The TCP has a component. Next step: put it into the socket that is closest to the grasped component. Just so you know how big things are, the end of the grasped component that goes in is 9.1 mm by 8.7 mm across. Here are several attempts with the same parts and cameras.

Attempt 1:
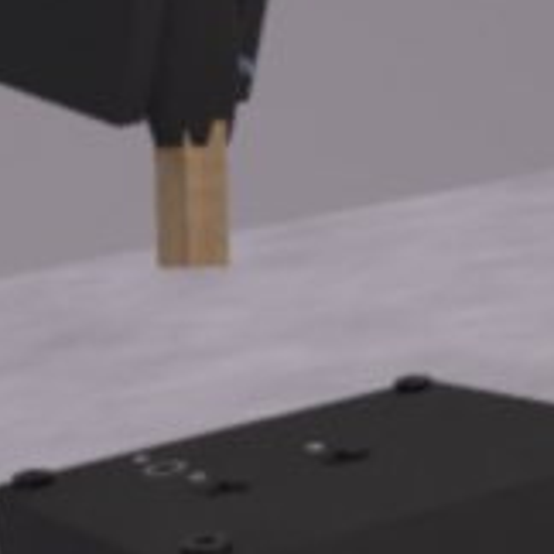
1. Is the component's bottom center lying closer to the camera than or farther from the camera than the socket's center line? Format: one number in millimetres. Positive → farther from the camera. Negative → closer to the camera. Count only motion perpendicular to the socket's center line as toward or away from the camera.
-2

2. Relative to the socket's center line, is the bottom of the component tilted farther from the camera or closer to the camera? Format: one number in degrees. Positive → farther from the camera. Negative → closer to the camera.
-3

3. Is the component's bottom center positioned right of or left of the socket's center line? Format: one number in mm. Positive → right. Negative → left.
0

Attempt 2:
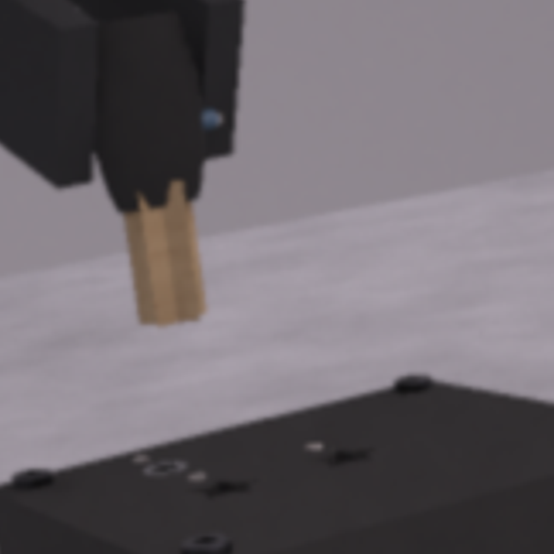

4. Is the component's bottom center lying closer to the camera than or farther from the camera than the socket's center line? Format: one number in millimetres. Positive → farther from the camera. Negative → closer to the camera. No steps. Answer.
2

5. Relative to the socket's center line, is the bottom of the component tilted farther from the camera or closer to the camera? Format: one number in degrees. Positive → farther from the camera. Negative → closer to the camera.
0

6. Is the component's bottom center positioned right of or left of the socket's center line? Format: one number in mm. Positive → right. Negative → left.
-3

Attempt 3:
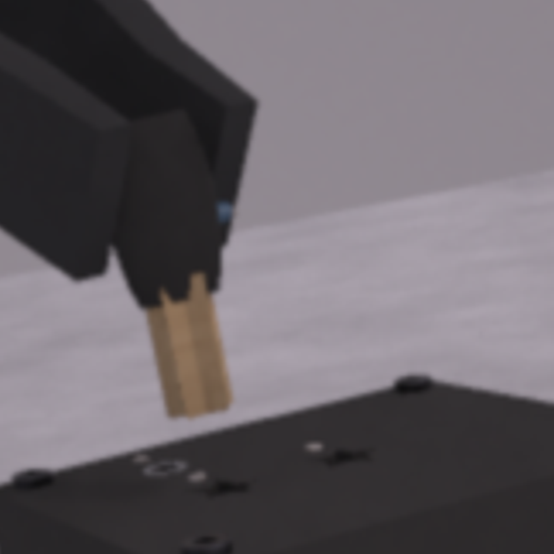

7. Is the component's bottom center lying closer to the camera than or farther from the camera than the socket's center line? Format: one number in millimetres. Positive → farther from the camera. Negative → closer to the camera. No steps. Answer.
-1

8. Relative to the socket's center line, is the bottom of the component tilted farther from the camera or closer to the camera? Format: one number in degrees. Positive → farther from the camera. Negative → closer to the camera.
-4

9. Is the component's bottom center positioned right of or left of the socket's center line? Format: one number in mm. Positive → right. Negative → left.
-1

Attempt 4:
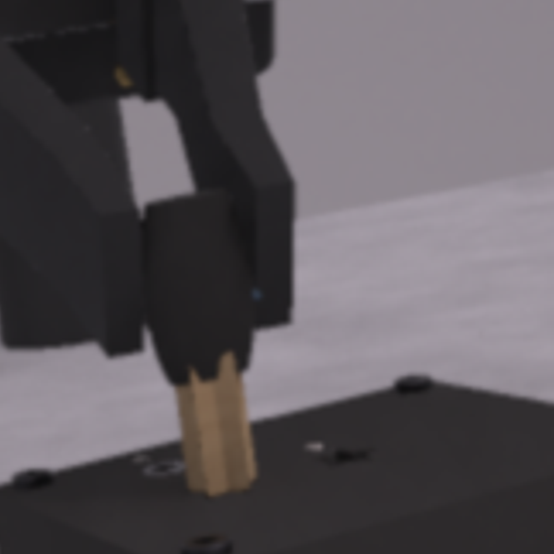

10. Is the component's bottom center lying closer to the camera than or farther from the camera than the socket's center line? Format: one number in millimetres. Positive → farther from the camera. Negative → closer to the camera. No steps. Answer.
0

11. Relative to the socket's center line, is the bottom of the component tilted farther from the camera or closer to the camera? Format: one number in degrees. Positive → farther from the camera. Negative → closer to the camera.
0

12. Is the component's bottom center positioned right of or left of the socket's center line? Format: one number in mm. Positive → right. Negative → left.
0

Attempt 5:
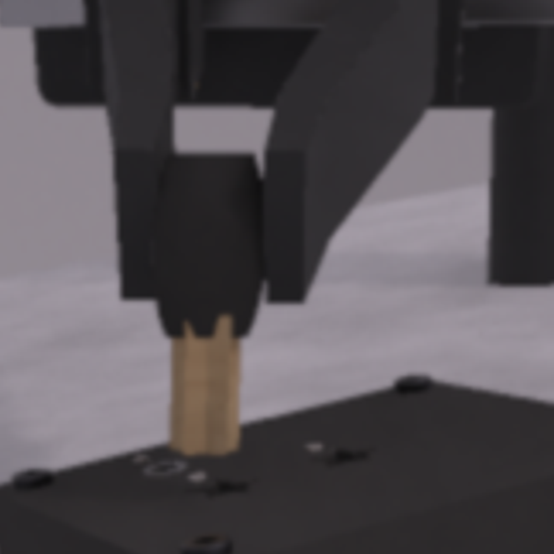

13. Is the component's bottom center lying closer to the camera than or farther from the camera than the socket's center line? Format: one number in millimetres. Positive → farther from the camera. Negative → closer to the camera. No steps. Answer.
-1

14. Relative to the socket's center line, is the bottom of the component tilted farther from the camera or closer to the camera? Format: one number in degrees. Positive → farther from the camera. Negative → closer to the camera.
-4

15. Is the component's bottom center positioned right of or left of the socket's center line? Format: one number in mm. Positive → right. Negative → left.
-2

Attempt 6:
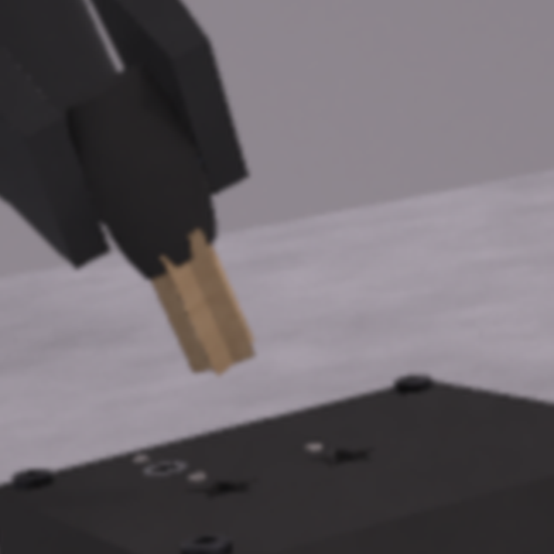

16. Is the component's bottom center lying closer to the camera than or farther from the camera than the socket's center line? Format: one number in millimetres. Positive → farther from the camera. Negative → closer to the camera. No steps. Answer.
-5

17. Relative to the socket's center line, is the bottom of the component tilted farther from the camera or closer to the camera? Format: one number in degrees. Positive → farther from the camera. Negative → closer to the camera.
10

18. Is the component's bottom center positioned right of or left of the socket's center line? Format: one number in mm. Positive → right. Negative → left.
3

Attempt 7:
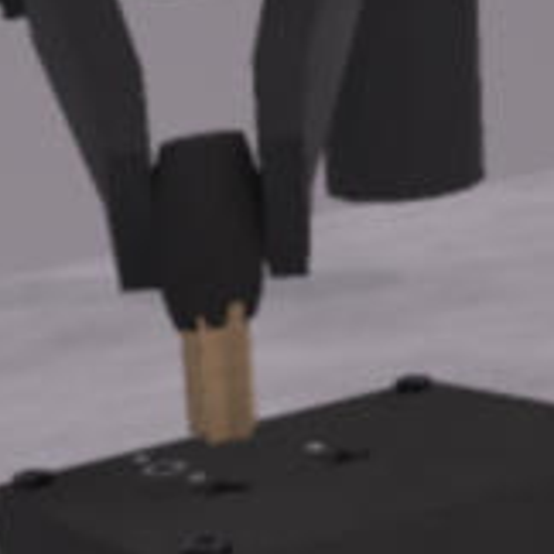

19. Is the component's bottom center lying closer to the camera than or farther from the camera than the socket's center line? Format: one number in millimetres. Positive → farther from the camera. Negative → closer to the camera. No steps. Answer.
-2

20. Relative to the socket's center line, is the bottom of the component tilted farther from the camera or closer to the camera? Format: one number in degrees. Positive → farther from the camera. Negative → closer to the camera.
6

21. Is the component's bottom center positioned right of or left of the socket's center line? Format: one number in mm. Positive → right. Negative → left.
1

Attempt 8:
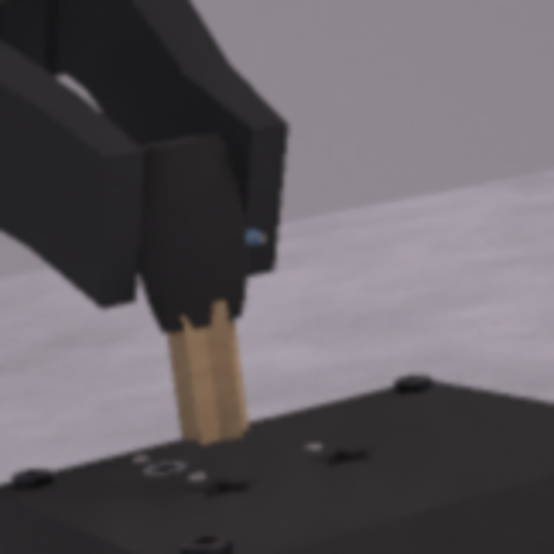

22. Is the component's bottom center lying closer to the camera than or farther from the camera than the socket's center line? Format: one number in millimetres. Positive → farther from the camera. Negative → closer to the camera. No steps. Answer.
0

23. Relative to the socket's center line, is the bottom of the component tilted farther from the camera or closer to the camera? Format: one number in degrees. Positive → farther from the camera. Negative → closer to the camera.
0

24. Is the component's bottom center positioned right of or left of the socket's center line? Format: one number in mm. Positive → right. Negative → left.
0
